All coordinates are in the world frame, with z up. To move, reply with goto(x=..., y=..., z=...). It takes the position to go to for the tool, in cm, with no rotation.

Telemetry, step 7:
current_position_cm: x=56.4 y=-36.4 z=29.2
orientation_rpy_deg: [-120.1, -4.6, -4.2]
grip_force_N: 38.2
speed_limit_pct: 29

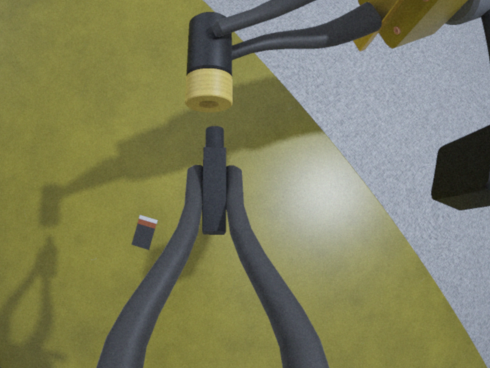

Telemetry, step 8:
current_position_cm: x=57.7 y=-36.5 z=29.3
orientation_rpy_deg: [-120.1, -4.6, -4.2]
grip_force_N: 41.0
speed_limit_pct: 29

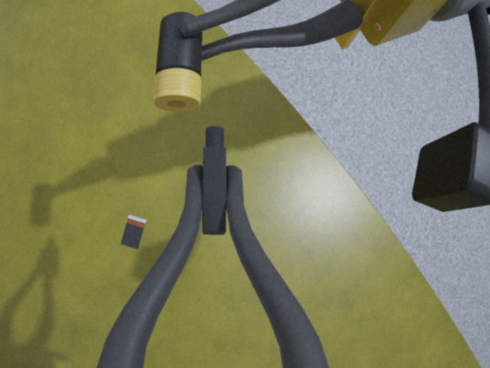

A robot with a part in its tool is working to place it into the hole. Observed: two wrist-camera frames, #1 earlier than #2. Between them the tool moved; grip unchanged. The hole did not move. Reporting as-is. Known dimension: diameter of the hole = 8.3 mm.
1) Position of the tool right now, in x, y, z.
x=57.7 y=-36.5 z=29.3

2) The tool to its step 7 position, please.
goto(x=56.4, y=-36.4, z=29.2)
